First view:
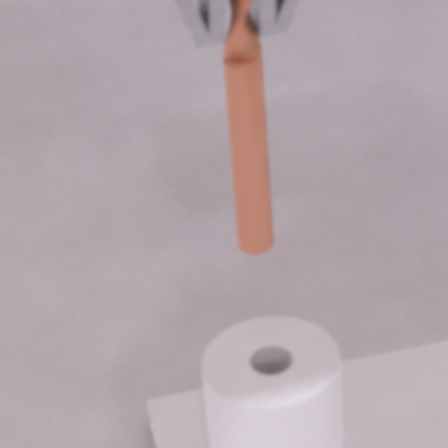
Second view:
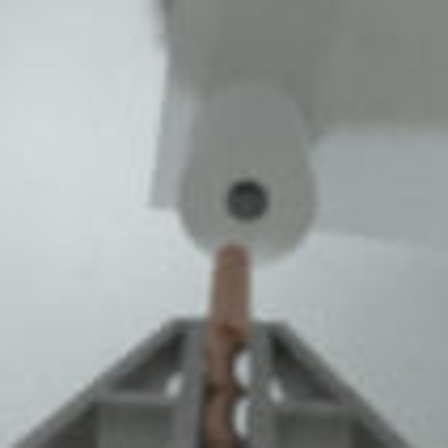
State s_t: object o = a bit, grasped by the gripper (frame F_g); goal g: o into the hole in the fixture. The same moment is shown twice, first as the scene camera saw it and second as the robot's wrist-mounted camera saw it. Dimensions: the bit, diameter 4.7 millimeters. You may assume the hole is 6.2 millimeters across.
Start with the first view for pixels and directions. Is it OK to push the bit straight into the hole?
Not yet. Shift the bit 1.1 mm right and 2.3 mm farther from the camera. Then push it straight in.
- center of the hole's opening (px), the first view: [271, 360]
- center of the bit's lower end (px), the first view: [255, 246]
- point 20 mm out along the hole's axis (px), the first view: [264, 248]
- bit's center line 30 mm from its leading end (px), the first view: [242, 47]
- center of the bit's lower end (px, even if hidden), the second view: [232, 260]
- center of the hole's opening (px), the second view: [246, 201]
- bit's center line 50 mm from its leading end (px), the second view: [223, 426]
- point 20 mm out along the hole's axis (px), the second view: [246, 241]
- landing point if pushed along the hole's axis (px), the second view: [234, 214]
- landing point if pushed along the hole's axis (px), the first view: [264, 371]
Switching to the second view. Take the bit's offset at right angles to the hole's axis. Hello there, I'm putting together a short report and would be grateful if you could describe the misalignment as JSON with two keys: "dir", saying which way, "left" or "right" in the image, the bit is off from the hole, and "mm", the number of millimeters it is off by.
{"dir": "left", "mm": 1.7}
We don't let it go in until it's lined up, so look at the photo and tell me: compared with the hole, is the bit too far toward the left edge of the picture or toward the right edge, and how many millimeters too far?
Toward the left edge, 1.7 mm
